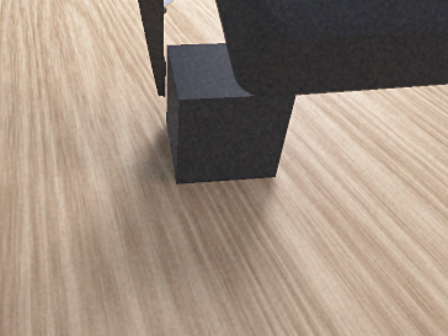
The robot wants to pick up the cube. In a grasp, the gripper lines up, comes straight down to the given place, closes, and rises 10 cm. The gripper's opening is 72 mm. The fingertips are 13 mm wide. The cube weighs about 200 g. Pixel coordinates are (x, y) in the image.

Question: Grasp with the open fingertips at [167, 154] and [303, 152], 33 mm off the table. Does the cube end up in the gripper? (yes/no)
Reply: no
